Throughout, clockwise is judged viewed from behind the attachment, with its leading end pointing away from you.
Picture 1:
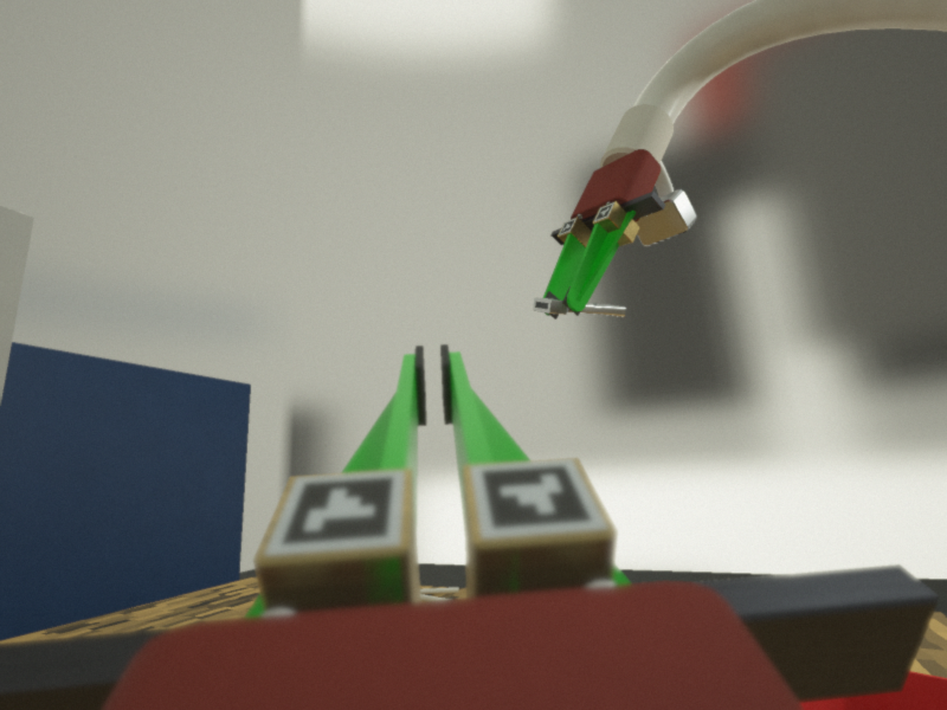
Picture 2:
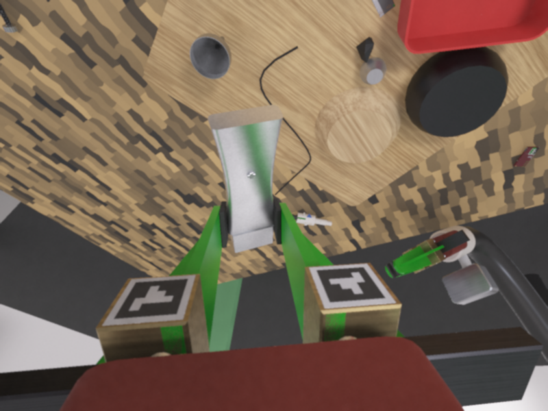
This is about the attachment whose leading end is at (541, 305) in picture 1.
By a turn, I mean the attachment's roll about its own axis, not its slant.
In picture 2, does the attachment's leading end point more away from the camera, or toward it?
Away

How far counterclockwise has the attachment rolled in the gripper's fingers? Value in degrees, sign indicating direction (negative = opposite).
13

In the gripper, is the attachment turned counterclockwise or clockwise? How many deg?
13 deg counterclockwise
